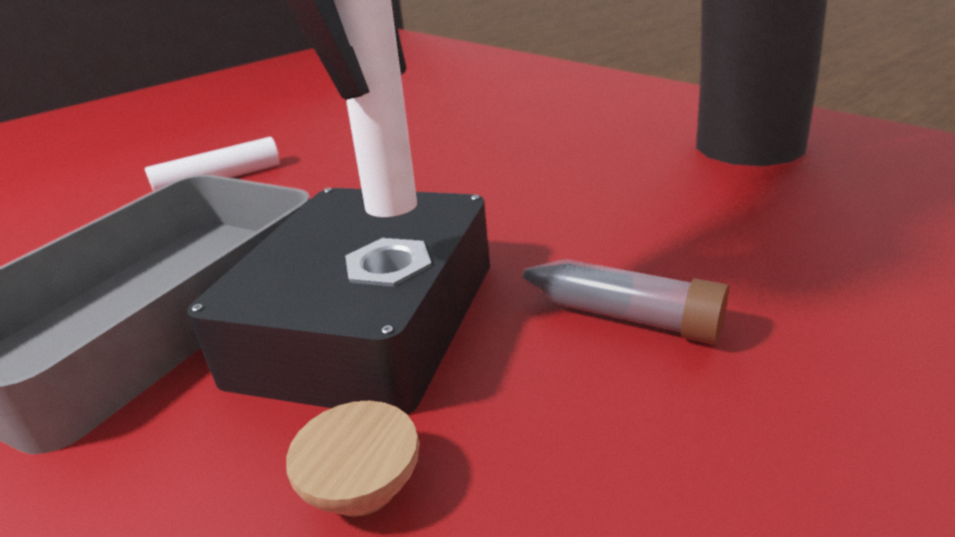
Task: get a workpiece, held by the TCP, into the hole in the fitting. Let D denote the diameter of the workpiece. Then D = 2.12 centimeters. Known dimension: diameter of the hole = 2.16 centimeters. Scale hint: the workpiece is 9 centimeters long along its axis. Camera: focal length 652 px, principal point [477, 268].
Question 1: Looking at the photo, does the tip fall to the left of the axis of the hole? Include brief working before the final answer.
Tip at [391, 205], hole at [387, 259]
Gap along the axis ≈ 24.3 mm
Pushed straight in, it lands at [400, 256]
Its miss has a component of 12.9 px to the right
Scale that way ≈ 2.33 px/mm
Offset = 12.9 / 2.33 = 5.5 mm
Final answer: No
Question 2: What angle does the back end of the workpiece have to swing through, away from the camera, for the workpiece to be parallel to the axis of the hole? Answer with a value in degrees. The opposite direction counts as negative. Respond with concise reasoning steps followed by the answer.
Tip at [391, 205]
50 mm back along its center line: [373, 83]
If it were straight, that would be at [370, 85]
The difference has a component of 0.9 px further from the camera
At about 0.7 px/mm, that's 0.9 / 0.7 = 1.3 mm
Its back end leans asin(1.3 / 50) = 1° that way, so its tip points nearer to the camera
Final answer: -1
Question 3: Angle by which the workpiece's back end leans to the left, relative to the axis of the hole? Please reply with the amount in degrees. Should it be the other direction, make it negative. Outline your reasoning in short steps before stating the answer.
Tip at [391, 205]
50 mm back along its center line: [373, 83]
If it were straight, that would be at [370, 85]
The difference has a component of 2.4 px to the right
At about 2.69 px/mm, that's 2.4 / 2.69 = 0.9 mm
Its back end leans asin(0.9 / 50) = 1° that way, so its tip points to the left
Final answer: -1
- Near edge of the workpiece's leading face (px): [393, 216]
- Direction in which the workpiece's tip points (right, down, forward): [0.07, 0.87, 0.49]
